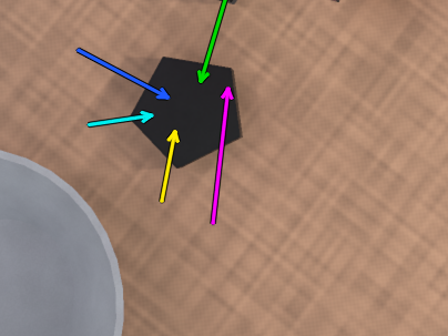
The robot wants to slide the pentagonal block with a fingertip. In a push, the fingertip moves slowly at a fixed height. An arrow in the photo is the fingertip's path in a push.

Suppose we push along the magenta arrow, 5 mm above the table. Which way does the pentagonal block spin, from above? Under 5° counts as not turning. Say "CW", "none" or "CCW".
CCW
